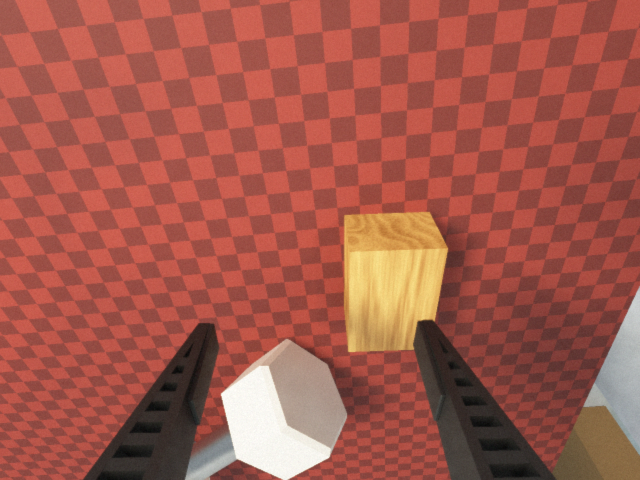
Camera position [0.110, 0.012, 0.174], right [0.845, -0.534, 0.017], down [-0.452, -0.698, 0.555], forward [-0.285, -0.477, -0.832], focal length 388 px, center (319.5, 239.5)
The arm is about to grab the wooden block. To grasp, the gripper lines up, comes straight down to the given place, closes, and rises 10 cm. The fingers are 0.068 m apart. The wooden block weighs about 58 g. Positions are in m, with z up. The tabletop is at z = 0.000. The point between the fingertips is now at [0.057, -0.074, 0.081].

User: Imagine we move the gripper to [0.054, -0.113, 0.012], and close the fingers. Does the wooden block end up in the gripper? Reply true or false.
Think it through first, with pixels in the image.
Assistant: Open fingertips: [286, 282] and [411, 280]
Their height above the table: 0.012 m
Way in: a finger hits the wooden block at [419, 316].
Answer: false
